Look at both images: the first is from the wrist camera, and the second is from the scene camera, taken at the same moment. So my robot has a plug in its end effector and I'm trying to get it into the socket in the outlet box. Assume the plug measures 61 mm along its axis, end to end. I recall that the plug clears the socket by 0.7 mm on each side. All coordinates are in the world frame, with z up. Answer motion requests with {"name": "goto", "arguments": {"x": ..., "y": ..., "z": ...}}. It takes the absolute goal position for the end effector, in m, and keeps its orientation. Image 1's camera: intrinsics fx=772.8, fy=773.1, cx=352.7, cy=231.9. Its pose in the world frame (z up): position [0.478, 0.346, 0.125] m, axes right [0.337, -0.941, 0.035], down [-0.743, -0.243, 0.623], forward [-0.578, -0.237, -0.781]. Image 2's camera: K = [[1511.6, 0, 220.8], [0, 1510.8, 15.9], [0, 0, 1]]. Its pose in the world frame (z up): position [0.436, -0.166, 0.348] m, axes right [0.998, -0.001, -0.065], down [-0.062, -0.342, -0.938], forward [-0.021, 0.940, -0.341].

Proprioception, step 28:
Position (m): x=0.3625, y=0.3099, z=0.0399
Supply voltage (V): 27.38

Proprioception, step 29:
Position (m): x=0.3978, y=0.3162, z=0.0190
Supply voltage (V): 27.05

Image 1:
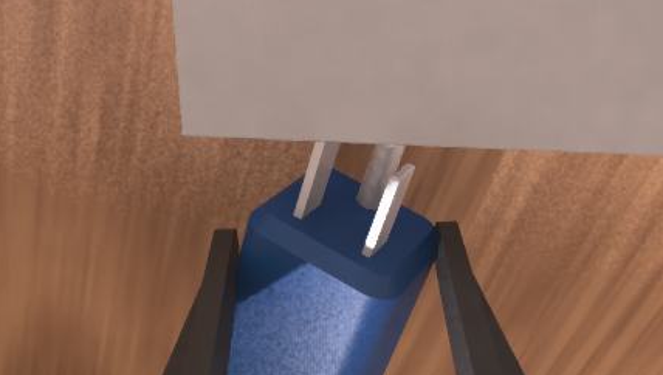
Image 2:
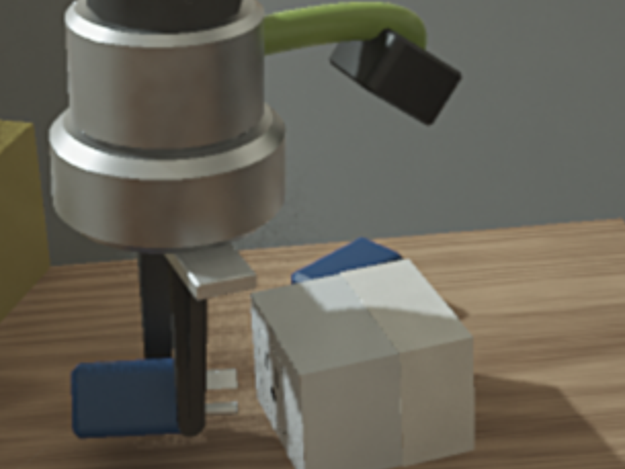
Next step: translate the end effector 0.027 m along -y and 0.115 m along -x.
{"name": "goto", "arguments": {"x": 0.2828, "y": 0.2892, "z": 0.0190}}

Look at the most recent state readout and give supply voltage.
27.05 V
